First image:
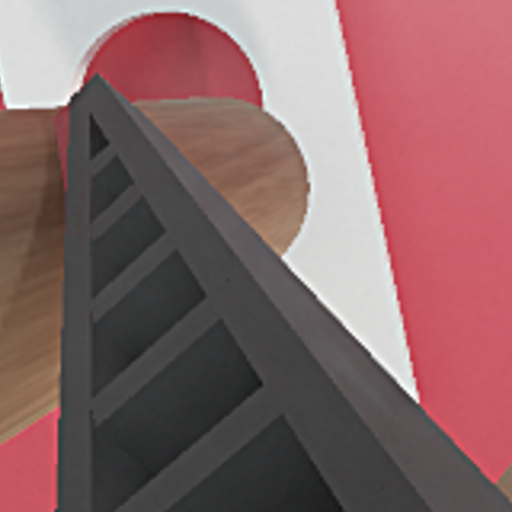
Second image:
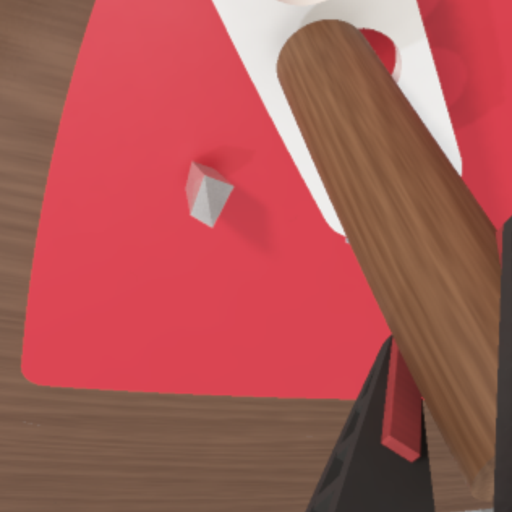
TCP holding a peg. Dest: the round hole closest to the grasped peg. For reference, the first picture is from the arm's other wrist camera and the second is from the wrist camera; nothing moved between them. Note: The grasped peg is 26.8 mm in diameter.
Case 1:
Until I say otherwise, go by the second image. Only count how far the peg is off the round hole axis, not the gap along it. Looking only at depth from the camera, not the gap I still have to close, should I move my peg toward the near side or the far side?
Toward the far side.
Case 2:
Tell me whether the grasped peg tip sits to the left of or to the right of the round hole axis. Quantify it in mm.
left, 6 mm
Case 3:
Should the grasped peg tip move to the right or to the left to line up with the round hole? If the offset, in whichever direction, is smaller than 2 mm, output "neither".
right
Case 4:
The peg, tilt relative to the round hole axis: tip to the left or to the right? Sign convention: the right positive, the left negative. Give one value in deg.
-2
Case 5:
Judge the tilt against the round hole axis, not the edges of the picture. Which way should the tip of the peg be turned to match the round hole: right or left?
Right
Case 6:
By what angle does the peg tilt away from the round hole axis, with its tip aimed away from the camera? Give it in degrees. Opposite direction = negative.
-1
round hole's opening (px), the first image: (163, 112)
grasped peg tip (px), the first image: (217, 189)
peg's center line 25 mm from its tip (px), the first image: (174, 204)
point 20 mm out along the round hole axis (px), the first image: (131, 118)
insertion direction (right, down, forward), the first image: [0.27, -0.15, 0.95]
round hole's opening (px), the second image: (353, 73)
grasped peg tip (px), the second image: (323, 62)
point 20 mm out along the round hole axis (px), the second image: (371, 107)
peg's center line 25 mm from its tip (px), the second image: (348, 108)
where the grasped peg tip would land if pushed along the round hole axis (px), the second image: (317, 50)
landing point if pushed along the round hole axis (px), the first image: (227, 184)
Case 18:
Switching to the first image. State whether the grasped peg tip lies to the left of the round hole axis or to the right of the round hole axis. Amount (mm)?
right, 10 mm
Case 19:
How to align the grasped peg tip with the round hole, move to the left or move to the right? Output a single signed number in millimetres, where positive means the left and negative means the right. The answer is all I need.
10
